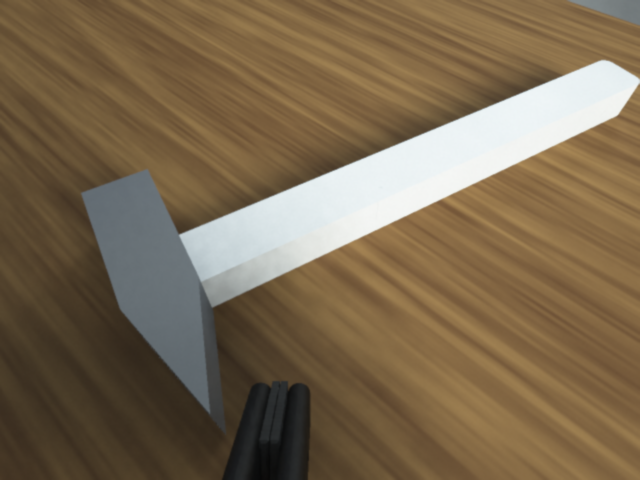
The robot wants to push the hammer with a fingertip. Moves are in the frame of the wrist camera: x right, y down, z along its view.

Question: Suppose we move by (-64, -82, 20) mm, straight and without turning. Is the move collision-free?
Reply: No
